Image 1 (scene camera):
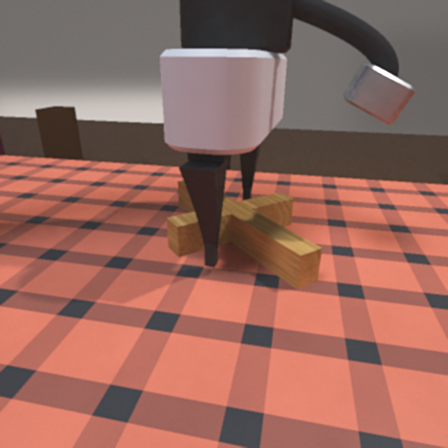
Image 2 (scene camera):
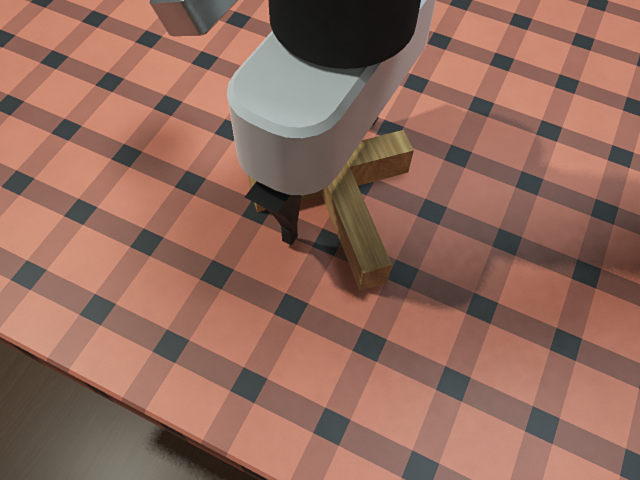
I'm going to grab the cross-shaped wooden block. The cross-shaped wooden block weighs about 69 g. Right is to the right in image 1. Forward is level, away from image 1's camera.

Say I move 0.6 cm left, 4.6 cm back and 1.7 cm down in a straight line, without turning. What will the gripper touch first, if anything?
The table
